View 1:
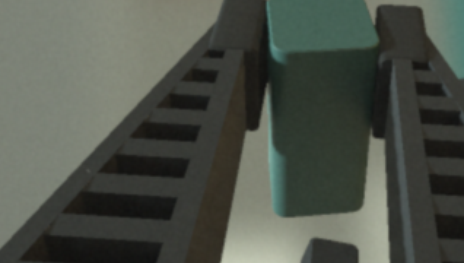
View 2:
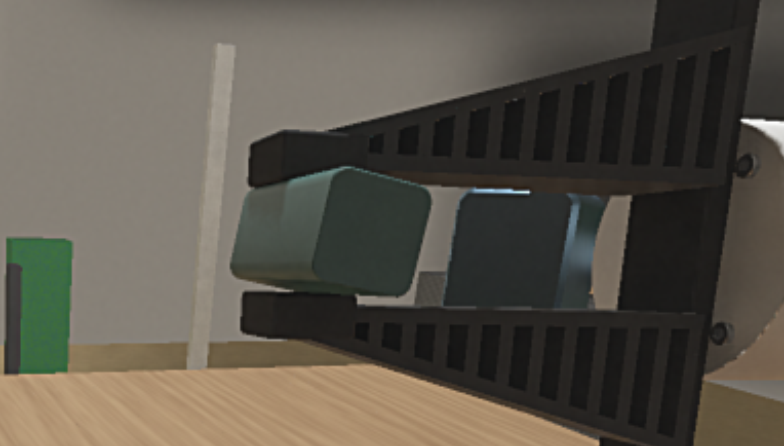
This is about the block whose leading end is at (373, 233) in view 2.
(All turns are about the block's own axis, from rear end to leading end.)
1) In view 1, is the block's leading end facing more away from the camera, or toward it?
Away

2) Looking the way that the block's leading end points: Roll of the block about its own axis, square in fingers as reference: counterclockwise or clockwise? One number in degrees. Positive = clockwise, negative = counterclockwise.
-10

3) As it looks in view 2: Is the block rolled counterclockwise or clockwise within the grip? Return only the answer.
Clockwise

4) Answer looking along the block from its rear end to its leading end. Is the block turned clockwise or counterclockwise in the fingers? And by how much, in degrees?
10° counterclockwise

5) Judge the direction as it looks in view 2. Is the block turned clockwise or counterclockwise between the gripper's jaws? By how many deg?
10° clockwise
